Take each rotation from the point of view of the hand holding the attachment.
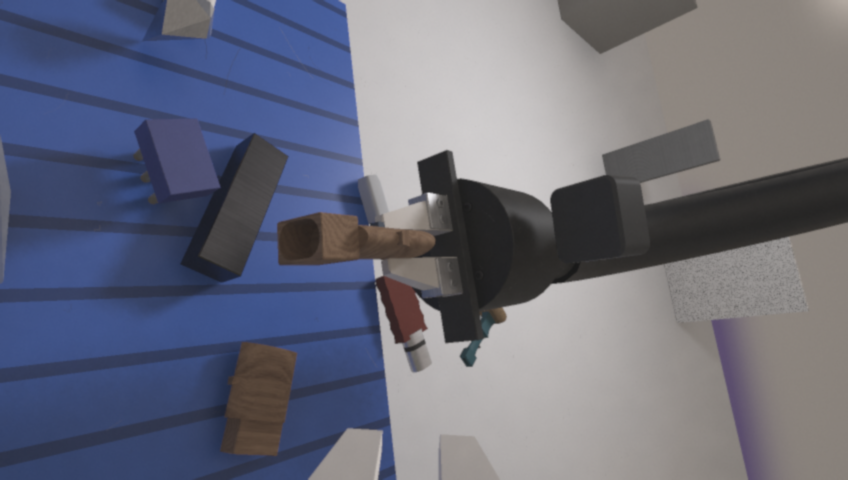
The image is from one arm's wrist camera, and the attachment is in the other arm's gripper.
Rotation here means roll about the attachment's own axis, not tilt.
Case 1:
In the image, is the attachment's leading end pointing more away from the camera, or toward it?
Toward
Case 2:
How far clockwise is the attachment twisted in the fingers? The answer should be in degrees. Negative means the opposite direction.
-5
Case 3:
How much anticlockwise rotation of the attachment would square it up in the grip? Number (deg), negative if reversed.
-5
